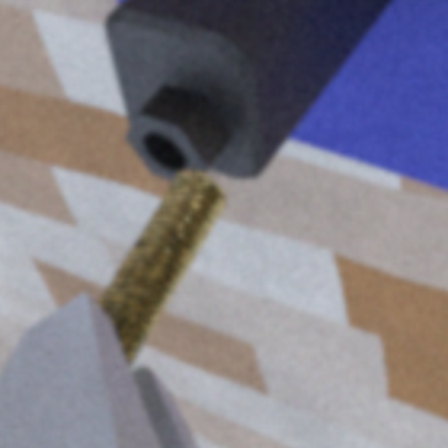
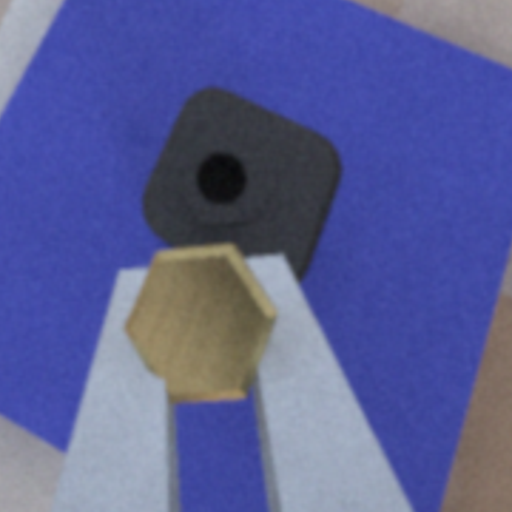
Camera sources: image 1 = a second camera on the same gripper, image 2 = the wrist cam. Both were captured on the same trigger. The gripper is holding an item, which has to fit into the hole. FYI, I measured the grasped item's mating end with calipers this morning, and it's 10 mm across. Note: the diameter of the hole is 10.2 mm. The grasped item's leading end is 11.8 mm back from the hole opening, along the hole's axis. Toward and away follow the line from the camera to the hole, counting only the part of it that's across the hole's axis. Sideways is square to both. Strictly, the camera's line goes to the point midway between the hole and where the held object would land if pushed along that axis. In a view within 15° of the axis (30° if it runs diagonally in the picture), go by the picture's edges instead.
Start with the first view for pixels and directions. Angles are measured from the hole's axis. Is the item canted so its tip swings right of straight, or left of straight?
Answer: Left
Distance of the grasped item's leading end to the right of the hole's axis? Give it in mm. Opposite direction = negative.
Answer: 9.5
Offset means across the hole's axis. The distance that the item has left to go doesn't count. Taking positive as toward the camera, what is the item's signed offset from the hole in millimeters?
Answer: +17.6 mm
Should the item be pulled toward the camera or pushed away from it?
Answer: pushed
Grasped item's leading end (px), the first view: [202, 188]
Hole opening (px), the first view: [164, 152]
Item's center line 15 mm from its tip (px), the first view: [161, 256]
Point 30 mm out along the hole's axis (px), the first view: [71, 261]
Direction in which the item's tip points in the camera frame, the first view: [0.47, -0.73, 0.49]
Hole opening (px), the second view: [221, 178]
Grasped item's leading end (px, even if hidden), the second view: [230, 289]
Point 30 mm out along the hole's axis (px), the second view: [225, 158]
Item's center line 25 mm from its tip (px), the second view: [219, 301]
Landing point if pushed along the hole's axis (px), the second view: [228, 289]
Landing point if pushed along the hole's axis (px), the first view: [238, 144]
